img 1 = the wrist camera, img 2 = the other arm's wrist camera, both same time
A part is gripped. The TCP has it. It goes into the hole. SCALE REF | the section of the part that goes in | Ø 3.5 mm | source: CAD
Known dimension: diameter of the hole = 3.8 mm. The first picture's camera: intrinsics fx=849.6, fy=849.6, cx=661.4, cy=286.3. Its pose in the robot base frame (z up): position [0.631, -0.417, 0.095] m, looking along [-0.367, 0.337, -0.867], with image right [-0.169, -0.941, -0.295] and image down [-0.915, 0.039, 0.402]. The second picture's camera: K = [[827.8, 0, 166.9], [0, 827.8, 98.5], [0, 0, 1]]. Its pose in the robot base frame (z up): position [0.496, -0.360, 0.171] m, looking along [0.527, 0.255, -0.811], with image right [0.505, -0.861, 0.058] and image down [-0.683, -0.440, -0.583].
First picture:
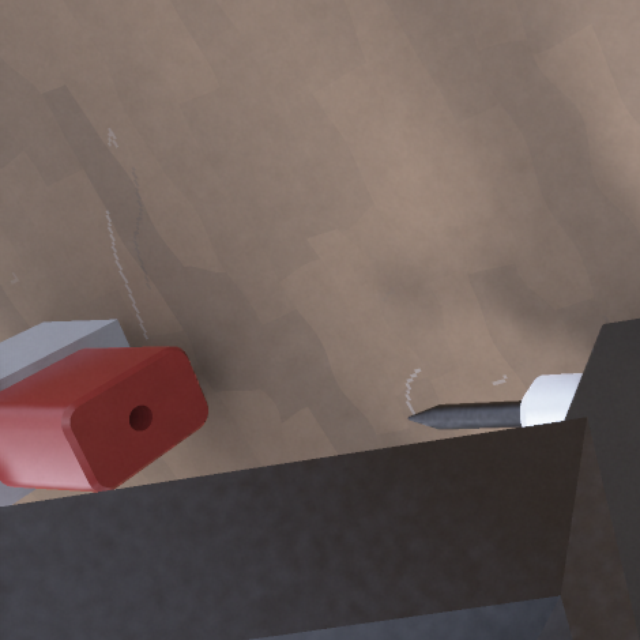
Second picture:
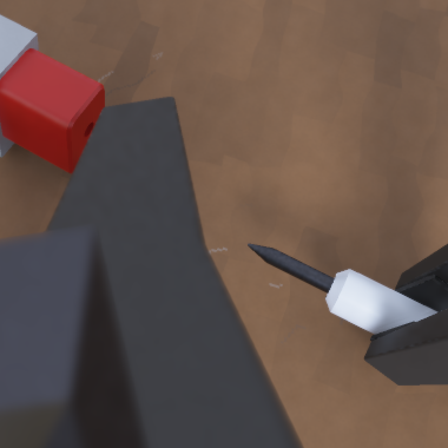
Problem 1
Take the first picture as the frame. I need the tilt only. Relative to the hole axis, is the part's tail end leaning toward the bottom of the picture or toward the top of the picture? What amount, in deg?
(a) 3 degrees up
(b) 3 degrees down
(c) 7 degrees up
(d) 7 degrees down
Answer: a

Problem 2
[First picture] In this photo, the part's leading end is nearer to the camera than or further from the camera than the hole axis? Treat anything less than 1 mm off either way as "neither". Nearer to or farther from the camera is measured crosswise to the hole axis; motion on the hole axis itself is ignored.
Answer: further

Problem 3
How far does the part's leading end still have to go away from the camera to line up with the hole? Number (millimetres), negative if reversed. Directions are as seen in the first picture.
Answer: -7

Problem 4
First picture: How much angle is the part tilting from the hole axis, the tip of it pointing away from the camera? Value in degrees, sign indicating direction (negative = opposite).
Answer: 1
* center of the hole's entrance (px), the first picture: (140, 418)
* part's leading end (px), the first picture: (409, 418)
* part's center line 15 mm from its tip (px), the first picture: (502, 414)
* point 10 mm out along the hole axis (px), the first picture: (191, 419)
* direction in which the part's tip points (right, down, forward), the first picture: [-0.93, 0.09, 0.35]
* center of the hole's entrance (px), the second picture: (89, 129)
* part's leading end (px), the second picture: (247, 244)
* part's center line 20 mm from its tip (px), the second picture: (334, 287)
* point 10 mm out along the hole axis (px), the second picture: (127, 150)
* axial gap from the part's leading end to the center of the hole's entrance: 42 mm
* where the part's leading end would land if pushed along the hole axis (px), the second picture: (82, 153)
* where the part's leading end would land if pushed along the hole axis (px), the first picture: (180, 414)
